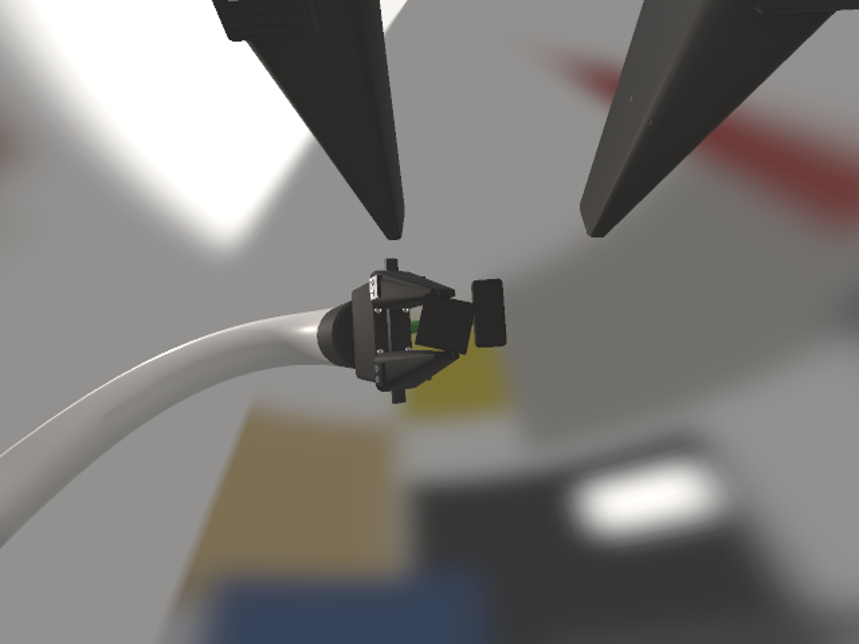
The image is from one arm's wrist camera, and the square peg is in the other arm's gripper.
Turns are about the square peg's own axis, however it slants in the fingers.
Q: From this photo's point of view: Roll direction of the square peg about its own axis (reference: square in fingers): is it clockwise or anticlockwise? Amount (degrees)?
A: Clockwise, 15°
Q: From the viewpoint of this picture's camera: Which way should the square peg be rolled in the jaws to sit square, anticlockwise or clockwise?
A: Anticlockwise
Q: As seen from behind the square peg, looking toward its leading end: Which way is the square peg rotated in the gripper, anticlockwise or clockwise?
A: Anticlockwise
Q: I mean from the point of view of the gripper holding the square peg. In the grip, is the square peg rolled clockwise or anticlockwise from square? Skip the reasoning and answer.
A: Anticlockwise
